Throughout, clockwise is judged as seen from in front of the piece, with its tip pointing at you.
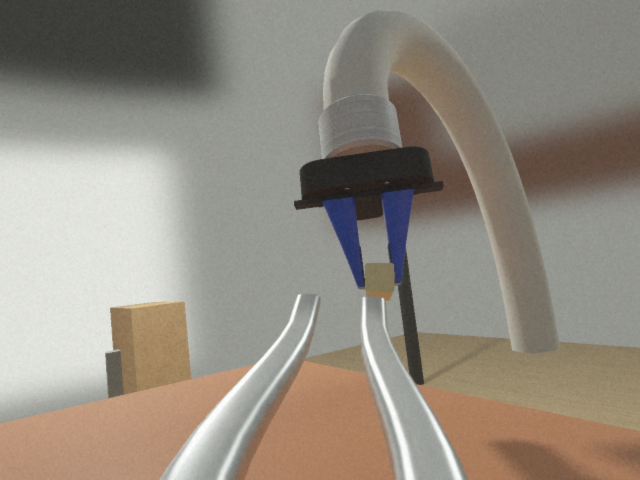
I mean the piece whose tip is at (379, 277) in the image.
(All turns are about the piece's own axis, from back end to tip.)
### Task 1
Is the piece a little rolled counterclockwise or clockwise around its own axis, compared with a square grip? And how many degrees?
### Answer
clockwise, 7°
